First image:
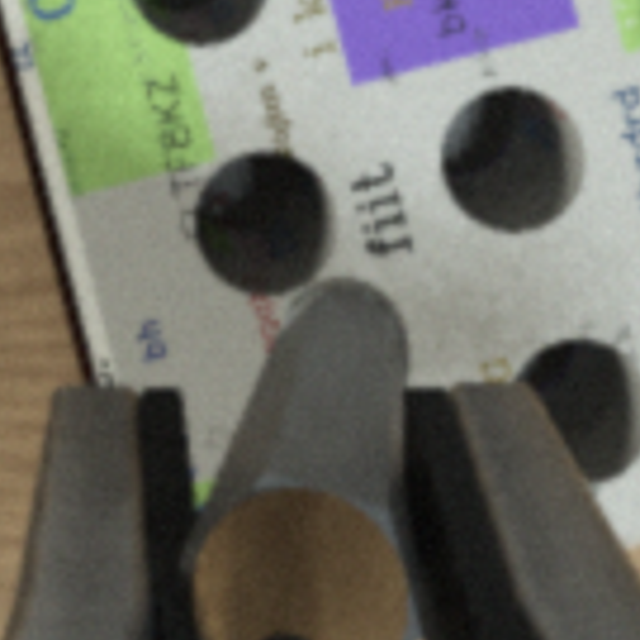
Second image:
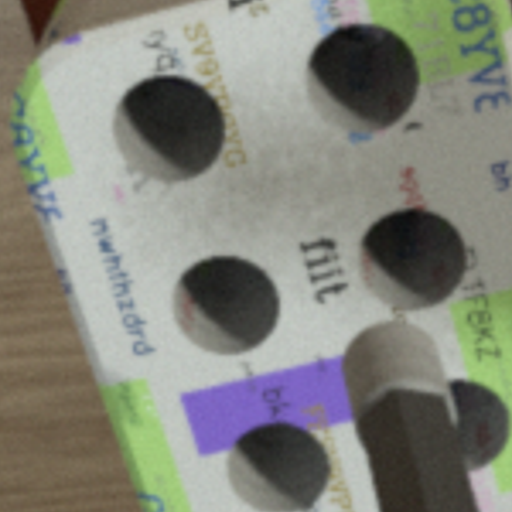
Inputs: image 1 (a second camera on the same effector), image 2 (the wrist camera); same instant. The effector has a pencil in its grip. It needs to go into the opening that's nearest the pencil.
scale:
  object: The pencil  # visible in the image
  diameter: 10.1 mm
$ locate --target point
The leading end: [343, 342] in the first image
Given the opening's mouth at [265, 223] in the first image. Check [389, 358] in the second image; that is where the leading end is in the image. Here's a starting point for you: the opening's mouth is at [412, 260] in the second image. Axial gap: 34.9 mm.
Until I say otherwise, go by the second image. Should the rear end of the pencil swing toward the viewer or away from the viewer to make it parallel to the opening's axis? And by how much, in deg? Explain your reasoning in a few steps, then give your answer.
Leading end at [389, 358]
20 mm back along its center line: [417, 466]
If it were straight, that would be at [391, 448]
The difference has a component of 20.6 px away from the viewer
At about 9.33 px/mm, that's 20.6 / 9.33 = 2.2 mm
Its rear end leans asin(2.2 / 20) = 6° that way, so its leading end points toward the viewer
So: 6 deg toward
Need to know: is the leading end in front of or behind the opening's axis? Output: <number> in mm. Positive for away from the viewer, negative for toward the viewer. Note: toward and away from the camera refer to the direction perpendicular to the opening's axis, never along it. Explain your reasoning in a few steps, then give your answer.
Leading end at [389, 358], opening at [412, 260]
Gap along the axis ≈ 34.9 mm
Pushed straight in, it lands at [385, 232]
Its miss has a component of 28.6 px toward the viewer
Scale that way ≈ 7.83 px/mm
Offset = 28.6 / 7.83 = 3.7 mm
So: -3.7
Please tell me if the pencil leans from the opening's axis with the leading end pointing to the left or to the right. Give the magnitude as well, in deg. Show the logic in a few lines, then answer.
Leading end at [389, 358]
20 mm back along its center line: [417, 466]
If it were straight, that would be at [391, 448]
The difference has a component of 25.7 px to the right
At about 10.57 px/mm, that's 25.7 / 10.57 = 2.4 mm
Its rear end leans asin(2.4 / 20) = 7° that way, so its leading end points to the left
So: 7 deg left
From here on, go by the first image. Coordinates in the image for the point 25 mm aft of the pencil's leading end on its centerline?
[338, 375]
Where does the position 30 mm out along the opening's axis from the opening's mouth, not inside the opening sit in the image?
[297, 284]
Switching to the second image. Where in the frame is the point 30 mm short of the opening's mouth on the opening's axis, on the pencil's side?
[417, 368]
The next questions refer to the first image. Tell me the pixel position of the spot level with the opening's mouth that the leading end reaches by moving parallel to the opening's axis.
[300, 263]
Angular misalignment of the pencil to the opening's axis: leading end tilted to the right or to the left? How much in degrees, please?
7 deg right
